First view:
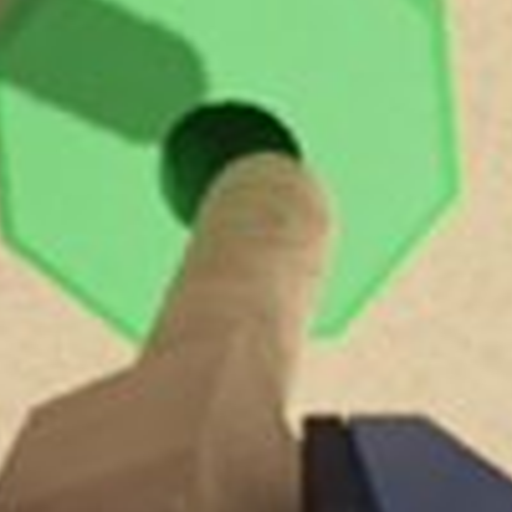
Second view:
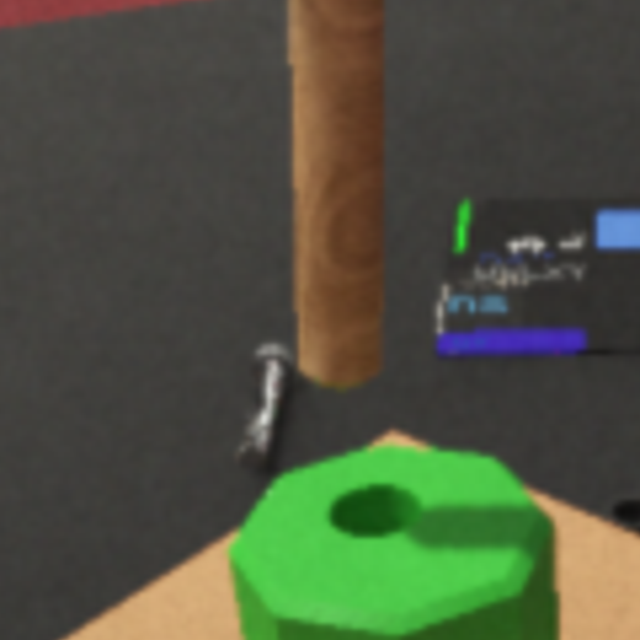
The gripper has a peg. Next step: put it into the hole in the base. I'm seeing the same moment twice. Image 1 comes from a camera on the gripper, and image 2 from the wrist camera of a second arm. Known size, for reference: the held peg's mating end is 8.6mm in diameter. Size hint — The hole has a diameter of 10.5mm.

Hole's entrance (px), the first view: (230, 171)
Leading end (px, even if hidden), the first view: (270, 214)
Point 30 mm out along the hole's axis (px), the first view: (233, 282)
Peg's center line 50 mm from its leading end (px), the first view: (187, 453)
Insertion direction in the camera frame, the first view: [0.03, -0.27, 0.96]
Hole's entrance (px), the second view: (375, 510)
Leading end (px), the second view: (340, 374)
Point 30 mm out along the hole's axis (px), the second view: (347, 261)
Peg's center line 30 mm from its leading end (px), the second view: (338, 89)
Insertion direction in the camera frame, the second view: [0.02, 0.79, 0.62]
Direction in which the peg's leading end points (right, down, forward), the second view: [-0.07, 0.81, 0.58]
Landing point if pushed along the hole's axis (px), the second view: (358, 523)
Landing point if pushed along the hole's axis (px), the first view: (265, 151)
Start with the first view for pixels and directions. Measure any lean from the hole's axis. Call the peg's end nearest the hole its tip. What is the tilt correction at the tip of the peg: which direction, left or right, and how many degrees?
Left, 6°
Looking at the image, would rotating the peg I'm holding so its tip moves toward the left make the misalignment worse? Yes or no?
No
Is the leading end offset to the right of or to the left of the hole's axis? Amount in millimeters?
Right, 2.4 mm
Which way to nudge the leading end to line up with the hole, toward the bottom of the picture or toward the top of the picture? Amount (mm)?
Down, 1.4 mm
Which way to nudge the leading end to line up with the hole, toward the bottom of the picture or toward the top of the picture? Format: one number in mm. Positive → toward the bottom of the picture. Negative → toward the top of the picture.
+1.4
